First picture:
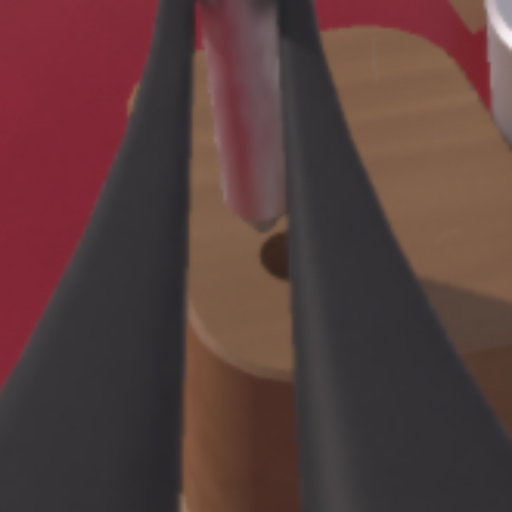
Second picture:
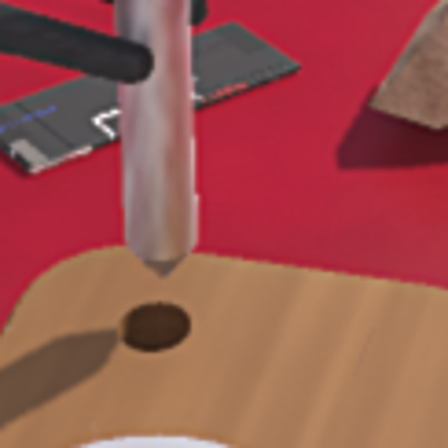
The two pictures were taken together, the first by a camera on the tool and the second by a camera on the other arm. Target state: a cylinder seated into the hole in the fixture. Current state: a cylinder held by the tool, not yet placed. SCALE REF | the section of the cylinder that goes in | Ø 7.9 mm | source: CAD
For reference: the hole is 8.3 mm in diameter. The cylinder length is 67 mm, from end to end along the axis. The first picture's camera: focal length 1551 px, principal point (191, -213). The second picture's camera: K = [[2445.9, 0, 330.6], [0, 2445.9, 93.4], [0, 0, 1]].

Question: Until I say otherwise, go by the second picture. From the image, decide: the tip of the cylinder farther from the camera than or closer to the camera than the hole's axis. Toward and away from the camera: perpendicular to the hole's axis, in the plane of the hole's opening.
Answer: Farther

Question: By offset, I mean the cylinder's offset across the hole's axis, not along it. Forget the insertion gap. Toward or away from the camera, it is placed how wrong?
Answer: Too far away from the camera

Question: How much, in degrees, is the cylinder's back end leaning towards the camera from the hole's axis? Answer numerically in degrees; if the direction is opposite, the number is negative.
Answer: -4

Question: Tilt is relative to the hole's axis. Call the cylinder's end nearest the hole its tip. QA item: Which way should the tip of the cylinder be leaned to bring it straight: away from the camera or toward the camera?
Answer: The tip should be leaned 4° away from the camera.

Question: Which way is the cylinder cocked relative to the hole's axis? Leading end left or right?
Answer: Left

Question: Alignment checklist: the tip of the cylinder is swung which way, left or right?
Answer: left
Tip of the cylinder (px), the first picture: (263, 228)
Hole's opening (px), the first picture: (296, 255)
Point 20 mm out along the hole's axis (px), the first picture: (298, 113)
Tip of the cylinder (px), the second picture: (162, 273)
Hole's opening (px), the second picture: (154, 326)
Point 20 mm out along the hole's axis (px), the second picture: (137, 187)
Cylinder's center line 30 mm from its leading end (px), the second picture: (153, 44)
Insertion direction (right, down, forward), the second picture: [0.05, 0.80, 0.60]
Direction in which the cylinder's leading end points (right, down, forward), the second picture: [0.00, 0.84, 0.54]
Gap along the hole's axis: 5 mm
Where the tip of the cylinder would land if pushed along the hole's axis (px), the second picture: (166, 304)
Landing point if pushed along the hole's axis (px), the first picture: (263, 260)

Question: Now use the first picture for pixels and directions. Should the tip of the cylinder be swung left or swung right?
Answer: It should be swung left.
